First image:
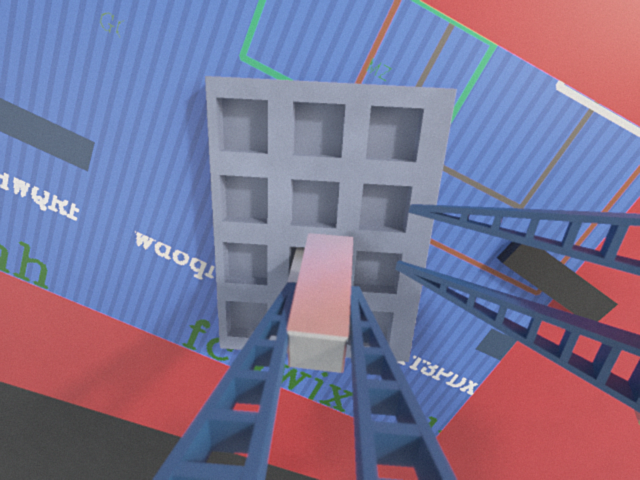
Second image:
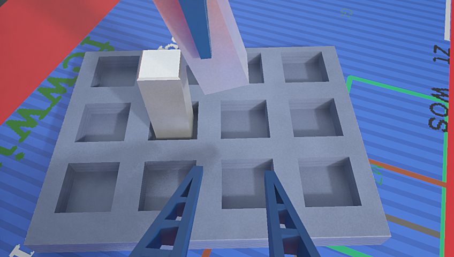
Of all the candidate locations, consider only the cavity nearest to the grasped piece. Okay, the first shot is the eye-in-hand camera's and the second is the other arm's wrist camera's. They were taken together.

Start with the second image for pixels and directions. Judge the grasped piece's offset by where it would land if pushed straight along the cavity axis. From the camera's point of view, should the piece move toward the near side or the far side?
Toward the far side.

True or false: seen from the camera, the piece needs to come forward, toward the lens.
False

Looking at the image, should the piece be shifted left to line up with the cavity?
No

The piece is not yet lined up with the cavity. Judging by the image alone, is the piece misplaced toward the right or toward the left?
Toward the left

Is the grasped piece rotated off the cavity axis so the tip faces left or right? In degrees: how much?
17° right

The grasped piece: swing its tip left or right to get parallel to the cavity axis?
left

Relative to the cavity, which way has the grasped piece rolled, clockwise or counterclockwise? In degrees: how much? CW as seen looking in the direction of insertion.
0°

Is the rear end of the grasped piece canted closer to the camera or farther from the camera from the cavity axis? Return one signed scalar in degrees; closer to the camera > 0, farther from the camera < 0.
-2
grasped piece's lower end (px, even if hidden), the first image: (329, 251)
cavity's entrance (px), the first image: (314, 204)
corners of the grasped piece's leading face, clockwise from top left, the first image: (310, 233), (350, 237), (347, 267), (310, 264)
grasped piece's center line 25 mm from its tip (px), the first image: (324, 289)
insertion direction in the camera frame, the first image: [0.05, -0.35, 0.94]
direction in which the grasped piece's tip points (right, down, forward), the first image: [0.11, -0.61, 0.79]
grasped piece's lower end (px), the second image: (227, 75)
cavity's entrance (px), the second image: (244, 118)
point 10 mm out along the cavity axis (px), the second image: (244, 107)
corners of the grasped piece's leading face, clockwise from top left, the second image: (208, 66), (245, 56), (247, 84), (207, 94)
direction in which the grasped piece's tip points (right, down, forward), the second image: [0.31, 0.58, 0.75]
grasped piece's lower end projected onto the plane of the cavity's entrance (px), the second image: (228, 133)
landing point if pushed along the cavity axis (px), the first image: (330, 221)

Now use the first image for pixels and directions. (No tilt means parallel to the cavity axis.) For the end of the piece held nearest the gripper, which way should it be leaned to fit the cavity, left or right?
right

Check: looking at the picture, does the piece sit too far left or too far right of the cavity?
Too far right

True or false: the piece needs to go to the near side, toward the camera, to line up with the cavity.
True

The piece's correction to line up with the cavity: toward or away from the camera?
Toward
